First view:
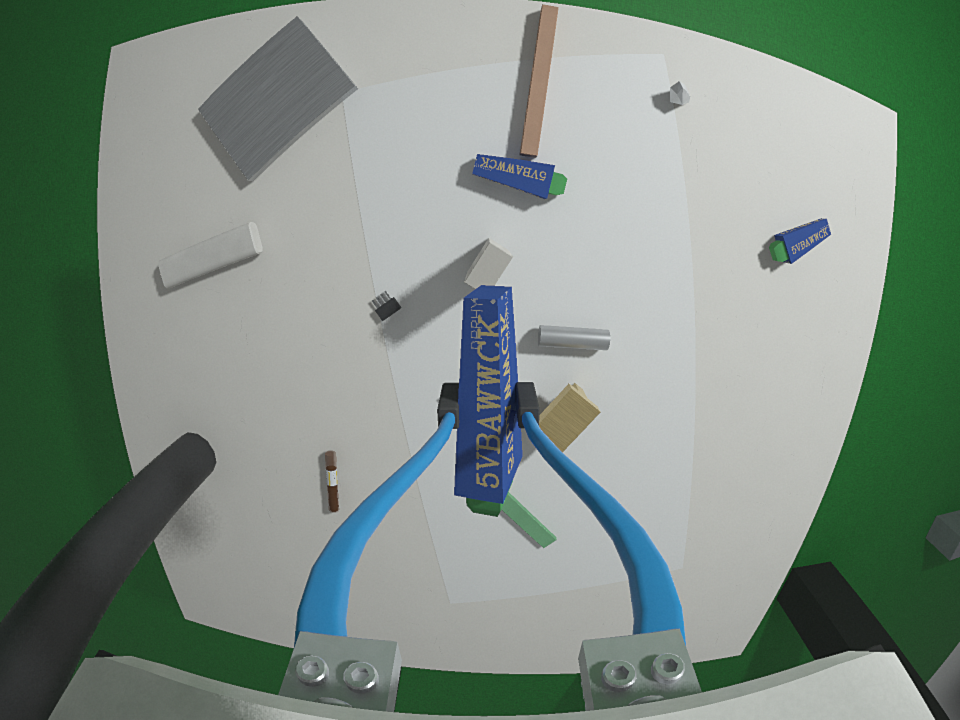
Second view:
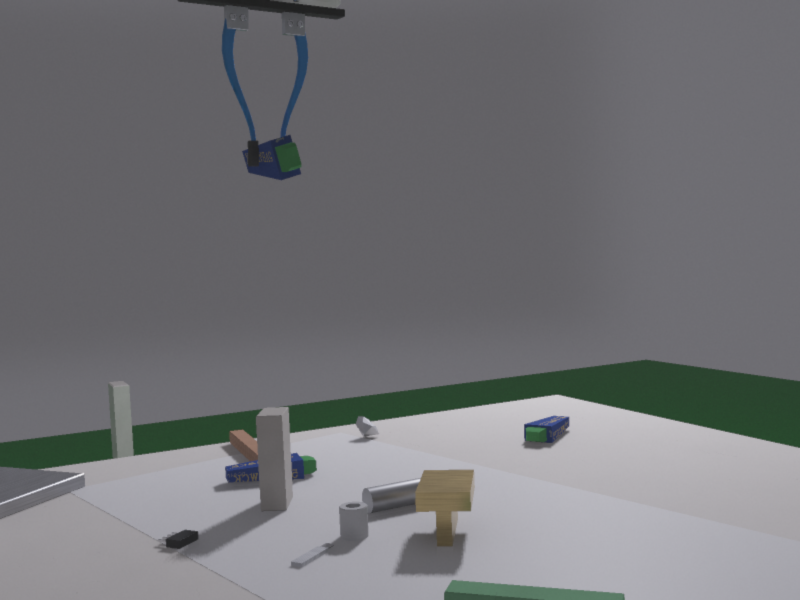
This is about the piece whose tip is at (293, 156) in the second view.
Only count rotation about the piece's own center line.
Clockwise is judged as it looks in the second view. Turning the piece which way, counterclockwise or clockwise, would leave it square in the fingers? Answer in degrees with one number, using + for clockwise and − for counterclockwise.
16

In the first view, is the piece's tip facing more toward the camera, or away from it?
Away
